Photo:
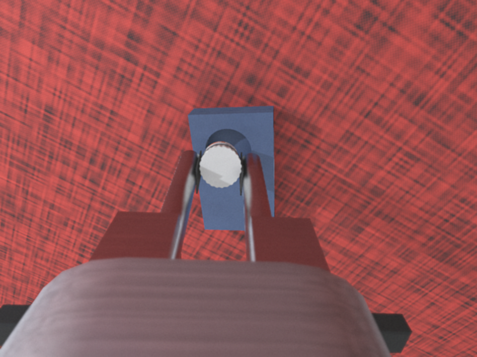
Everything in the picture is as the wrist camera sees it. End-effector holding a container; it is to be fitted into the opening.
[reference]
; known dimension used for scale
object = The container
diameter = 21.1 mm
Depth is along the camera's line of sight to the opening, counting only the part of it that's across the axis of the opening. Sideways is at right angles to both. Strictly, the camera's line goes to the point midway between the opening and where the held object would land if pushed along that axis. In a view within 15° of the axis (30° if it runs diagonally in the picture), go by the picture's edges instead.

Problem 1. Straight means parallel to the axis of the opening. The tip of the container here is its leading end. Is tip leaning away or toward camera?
away
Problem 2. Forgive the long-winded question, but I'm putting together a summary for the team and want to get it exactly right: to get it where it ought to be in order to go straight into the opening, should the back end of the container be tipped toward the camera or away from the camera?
Away
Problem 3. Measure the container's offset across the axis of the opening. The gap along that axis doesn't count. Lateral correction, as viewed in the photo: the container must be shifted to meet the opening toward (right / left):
Right
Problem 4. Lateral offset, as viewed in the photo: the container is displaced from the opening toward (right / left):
Left
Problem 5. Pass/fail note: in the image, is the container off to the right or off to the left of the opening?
Off to the left
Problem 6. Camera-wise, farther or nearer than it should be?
Farther
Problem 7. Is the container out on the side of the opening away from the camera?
Yes
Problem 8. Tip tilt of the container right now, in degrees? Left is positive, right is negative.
+2°
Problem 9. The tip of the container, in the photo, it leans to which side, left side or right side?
left
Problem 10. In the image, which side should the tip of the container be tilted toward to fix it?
Right
